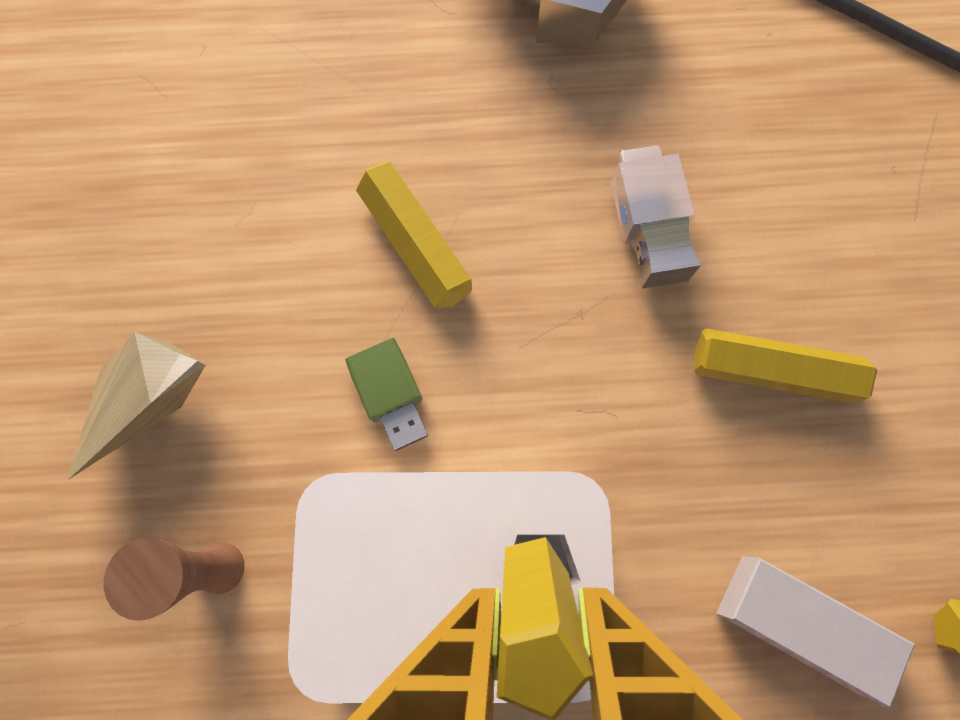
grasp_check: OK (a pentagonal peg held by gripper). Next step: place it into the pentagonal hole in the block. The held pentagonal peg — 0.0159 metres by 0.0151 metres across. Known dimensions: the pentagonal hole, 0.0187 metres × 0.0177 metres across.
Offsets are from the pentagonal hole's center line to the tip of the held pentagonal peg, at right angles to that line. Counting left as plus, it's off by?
2.4 mm

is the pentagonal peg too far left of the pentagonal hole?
yes

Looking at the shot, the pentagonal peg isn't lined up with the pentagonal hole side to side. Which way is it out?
Left

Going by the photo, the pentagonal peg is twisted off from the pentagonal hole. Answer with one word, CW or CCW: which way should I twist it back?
CW

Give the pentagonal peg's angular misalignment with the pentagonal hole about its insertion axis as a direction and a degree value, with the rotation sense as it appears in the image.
anticlockwise 13.8 deg

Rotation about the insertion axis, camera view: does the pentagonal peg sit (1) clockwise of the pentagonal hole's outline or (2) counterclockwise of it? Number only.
2

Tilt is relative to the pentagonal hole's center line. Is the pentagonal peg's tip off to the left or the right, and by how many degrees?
The right, 2.3°

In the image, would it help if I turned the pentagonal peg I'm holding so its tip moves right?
No

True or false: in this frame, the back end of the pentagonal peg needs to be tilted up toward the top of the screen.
True

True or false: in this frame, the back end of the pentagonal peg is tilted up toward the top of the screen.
False
